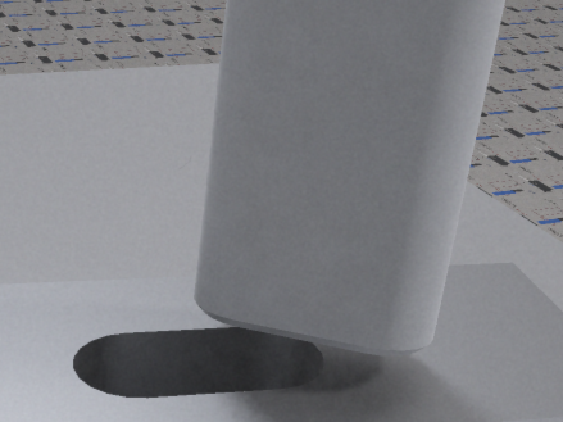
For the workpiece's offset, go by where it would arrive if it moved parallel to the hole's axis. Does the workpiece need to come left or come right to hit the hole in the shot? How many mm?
Left, 13.2 mm

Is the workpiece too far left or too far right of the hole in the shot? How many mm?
Right, 13.2 mm

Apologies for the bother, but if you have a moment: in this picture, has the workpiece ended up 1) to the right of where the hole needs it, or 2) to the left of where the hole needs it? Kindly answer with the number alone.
1

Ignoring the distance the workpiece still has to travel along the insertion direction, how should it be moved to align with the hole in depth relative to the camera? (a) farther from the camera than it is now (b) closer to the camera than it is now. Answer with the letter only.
b

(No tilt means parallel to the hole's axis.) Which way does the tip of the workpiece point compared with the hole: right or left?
Left

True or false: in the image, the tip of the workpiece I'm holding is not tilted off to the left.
False

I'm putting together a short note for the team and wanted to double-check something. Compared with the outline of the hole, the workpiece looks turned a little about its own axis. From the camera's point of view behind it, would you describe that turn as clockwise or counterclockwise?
Clockwise

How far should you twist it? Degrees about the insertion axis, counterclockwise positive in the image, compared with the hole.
+30

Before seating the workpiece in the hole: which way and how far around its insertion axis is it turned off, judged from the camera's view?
clockwise 30°

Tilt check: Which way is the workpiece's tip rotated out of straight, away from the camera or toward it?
The tip is rotated 8° toward the camera.
